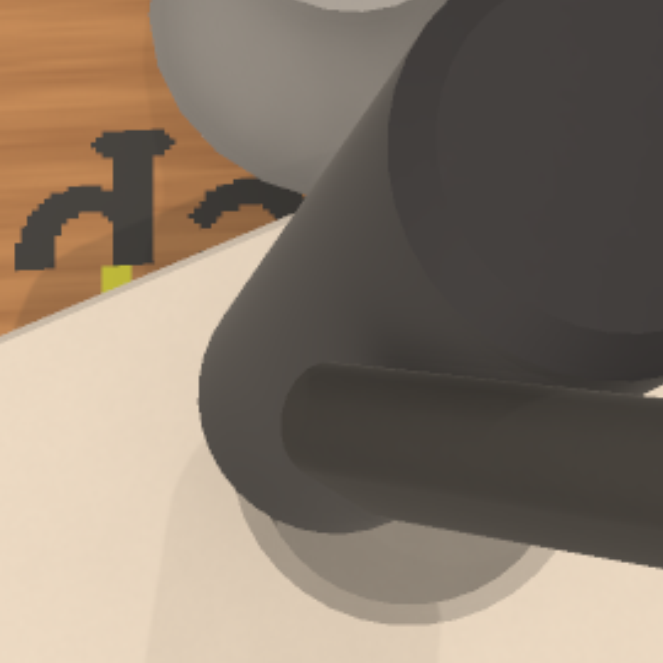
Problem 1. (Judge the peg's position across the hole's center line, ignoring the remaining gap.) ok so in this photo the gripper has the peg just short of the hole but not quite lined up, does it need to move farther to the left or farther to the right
farther to the right
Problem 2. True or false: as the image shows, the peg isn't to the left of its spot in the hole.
False
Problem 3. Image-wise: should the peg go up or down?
Down
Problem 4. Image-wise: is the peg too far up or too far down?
Too far up
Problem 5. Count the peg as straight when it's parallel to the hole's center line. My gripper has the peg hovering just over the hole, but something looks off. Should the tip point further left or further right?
Further right.
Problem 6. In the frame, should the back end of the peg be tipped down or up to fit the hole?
up
